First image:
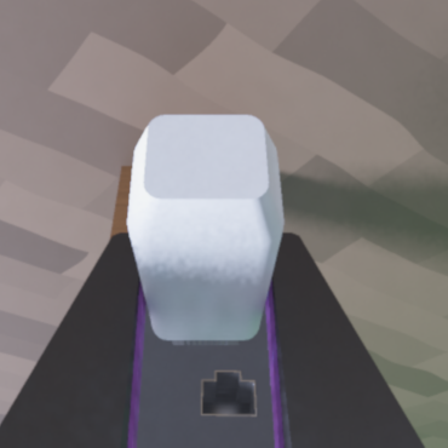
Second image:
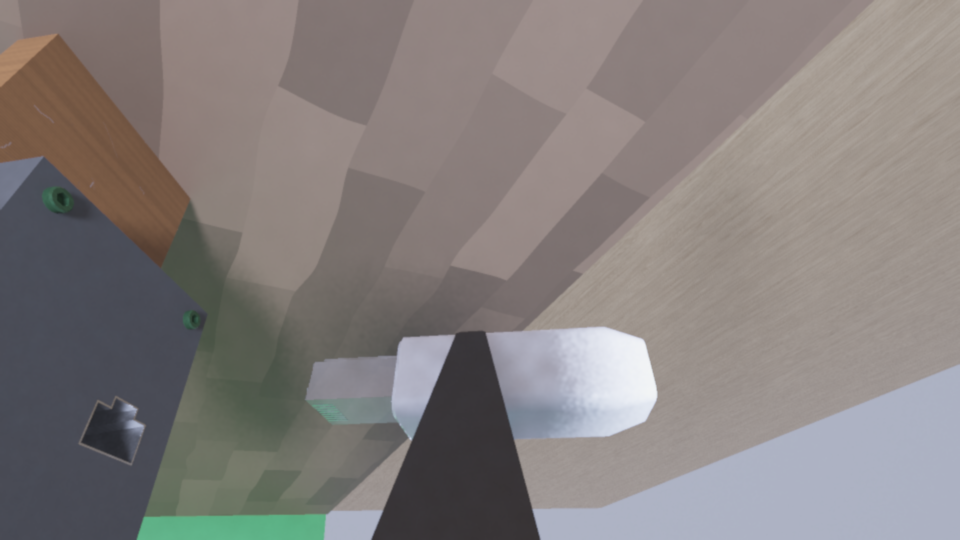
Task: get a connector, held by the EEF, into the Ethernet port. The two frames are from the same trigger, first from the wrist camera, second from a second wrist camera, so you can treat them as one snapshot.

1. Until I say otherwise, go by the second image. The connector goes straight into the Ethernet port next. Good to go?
Not yet. Swing the connector's back end 6° toward the top of the picture and 4° away from the viewer, pivoting on its leading end. Move the connector 1.0 mm toward the bottom of the picture and 5.9 mm away from the viewer. Then slide it straight in.
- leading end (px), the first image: (205, 326)
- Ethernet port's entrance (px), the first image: (228, 397)
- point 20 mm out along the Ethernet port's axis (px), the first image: (232, 364)
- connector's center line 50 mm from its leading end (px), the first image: (205, 179)
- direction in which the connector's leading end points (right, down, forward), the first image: [0.00, 0.62, 0.79]
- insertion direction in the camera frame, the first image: [-0.01, 0.71, 0.71]
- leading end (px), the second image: (322, 394)
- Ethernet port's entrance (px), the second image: (114, 433)
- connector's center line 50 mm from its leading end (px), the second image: (613, 381)
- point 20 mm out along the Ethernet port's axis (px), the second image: (220, 416)
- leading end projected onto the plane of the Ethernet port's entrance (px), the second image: (86, 432)
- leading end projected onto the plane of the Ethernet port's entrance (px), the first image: (204, 404)
